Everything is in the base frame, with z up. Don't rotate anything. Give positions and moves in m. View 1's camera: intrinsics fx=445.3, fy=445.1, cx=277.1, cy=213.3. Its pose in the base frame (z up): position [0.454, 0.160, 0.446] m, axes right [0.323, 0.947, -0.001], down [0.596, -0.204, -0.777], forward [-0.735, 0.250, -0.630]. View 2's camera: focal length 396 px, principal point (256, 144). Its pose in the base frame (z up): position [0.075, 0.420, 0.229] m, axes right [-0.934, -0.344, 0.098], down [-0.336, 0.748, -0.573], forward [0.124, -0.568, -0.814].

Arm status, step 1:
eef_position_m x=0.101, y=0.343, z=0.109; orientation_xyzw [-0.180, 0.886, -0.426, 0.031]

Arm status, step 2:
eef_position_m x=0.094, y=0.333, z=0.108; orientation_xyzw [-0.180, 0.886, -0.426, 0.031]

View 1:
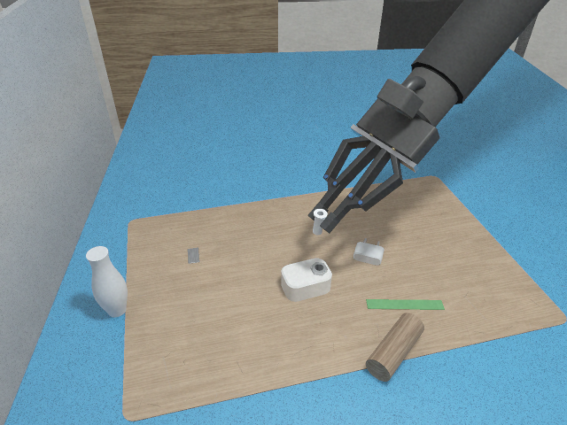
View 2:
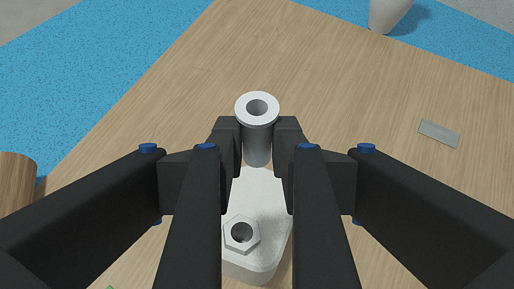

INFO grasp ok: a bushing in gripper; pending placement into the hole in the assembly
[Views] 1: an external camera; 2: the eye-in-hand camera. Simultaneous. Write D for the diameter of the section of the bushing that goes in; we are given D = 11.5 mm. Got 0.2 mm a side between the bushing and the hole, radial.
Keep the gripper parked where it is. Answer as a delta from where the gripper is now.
x=0.000, y=0.000, z=0.000
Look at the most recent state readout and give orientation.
[-0.180, 0.886, -0.426, 0.031]
